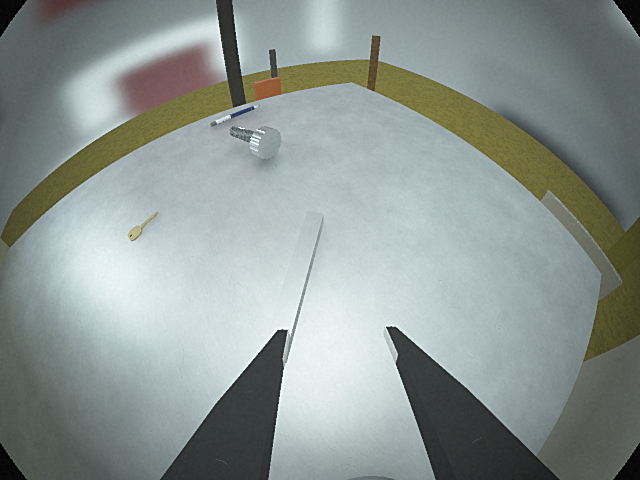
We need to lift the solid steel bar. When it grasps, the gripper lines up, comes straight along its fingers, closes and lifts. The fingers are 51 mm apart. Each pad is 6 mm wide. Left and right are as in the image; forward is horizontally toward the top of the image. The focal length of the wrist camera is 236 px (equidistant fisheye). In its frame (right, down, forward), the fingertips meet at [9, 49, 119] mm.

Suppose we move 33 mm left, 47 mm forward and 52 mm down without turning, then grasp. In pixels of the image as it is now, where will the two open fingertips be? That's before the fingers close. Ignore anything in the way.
[260, 290] and [322, 291]

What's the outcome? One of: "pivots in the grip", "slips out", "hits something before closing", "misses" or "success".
misses

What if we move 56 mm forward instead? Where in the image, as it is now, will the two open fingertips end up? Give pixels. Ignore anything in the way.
[295, 246] and [373, 246]

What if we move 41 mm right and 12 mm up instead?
[371, 326] and [458, 316]

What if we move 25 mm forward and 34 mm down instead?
[296, 310] and [368, 309]

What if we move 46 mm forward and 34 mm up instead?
[288, 224] and [387, 224]

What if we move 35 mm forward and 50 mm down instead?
[299, 305] and [363, 304]

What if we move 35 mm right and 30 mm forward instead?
[352, 283] and [430, 280]

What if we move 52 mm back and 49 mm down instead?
[295, 417] and [370, 414]

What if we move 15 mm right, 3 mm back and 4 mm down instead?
[316, 340] and [406, 335]
